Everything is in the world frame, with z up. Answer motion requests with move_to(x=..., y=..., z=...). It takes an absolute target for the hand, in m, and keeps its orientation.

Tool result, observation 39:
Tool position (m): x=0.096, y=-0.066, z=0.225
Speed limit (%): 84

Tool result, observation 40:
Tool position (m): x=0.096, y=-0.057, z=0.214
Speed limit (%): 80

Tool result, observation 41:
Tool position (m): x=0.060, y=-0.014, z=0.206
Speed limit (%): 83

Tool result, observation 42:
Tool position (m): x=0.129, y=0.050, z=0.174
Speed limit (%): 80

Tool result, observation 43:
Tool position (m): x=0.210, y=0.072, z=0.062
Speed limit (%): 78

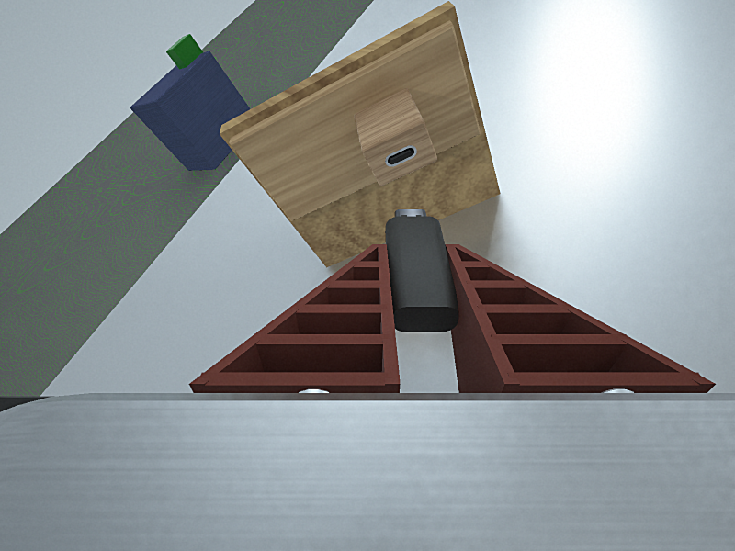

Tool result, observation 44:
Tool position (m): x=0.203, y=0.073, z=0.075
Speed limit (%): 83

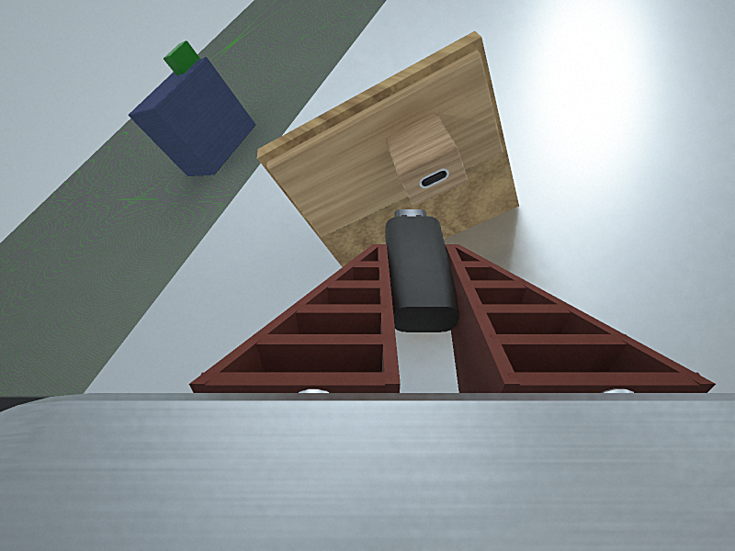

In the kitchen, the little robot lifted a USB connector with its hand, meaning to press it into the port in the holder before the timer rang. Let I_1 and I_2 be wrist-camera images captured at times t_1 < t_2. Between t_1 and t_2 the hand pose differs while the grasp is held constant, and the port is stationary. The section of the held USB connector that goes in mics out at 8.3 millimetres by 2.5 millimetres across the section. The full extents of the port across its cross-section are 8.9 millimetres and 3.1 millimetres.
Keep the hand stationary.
move_to(x=0.203, y=0.073, z=0.075)

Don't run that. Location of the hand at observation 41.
x=0.060, y=-0.014, z=0.206
